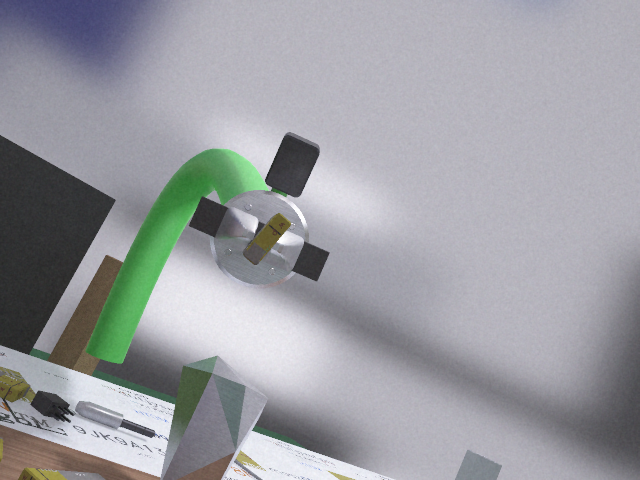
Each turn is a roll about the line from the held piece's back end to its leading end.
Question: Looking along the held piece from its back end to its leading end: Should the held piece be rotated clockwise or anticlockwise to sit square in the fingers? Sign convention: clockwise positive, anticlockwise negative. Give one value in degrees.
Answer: 16.7
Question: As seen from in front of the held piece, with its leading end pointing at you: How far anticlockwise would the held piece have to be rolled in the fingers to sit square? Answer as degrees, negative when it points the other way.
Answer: 16.7
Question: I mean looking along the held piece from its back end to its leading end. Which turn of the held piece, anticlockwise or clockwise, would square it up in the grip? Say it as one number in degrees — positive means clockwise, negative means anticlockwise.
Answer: 16.7
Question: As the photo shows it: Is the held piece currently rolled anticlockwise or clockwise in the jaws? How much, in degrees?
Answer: Clockwise, 16.7°
